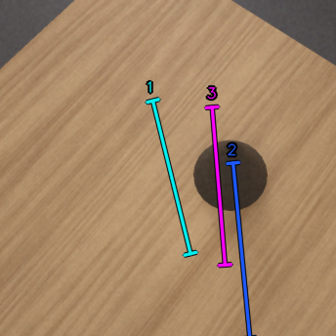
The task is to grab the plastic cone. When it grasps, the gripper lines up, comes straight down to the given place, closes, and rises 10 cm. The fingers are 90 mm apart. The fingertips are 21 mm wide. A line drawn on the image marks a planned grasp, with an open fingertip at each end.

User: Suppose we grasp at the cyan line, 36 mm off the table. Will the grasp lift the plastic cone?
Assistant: No
